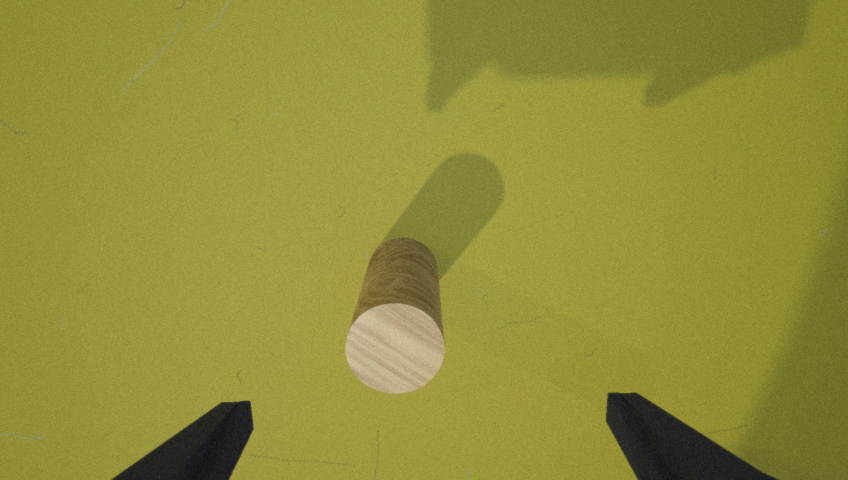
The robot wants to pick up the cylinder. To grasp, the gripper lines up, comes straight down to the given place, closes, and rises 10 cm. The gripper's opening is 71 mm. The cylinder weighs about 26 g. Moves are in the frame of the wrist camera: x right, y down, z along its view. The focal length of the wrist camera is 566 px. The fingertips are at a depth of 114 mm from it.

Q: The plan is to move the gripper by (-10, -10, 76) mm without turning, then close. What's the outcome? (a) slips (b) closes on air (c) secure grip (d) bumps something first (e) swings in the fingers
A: c

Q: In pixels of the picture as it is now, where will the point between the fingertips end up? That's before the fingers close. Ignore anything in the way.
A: (398, 313)

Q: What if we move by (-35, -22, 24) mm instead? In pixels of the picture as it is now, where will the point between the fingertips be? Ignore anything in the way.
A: (285, 290)

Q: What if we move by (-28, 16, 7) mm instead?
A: (296, 475)

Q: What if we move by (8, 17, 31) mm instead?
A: (459, 439)

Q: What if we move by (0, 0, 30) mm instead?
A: (428, 374)

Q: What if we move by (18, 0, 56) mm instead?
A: (487, 354)

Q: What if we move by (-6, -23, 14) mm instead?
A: (400, 290)
